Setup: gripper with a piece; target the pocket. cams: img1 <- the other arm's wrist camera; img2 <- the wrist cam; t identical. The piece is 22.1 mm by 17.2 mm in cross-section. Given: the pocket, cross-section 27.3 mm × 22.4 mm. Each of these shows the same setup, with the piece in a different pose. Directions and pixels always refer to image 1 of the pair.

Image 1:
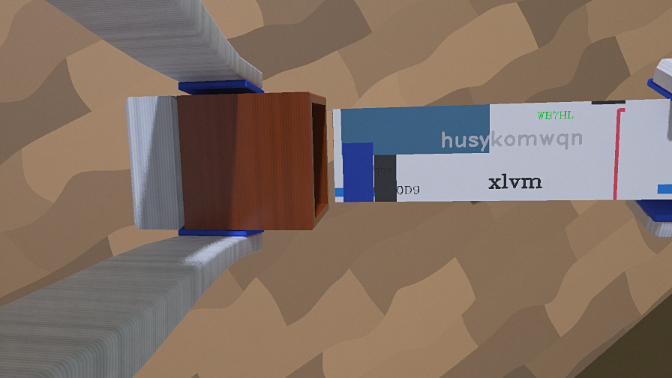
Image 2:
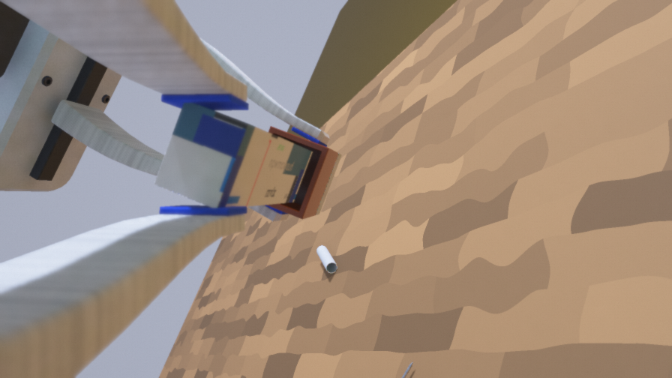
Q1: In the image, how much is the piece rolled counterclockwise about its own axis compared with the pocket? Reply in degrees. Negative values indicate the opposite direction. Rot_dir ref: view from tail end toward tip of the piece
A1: 0
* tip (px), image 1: [337, 153]
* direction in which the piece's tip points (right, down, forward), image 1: [-0.99, 0.01, 0.12]

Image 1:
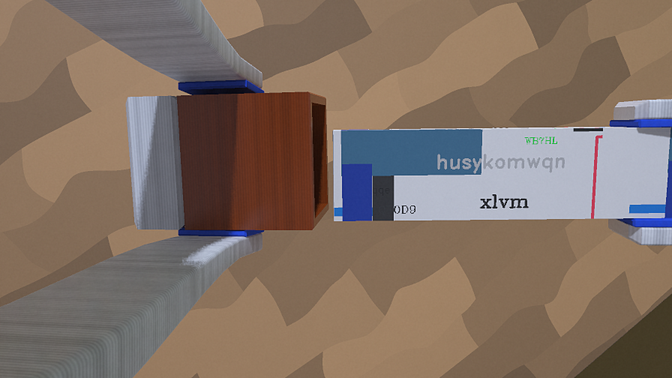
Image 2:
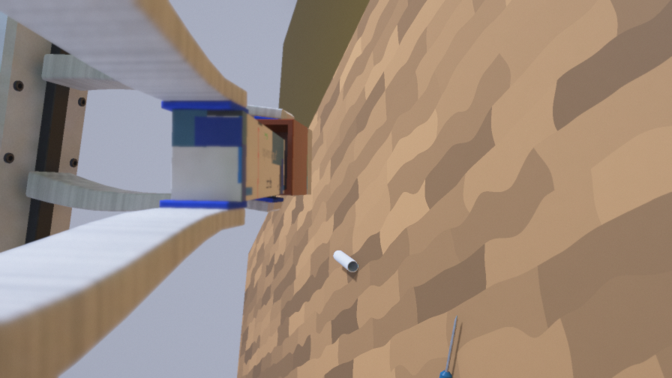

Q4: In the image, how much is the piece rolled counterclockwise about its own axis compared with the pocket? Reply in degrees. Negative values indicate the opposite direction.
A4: 0
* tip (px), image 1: [333, 173]
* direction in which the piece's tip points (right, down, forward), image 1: [-1.00, 0.01, 0.00]
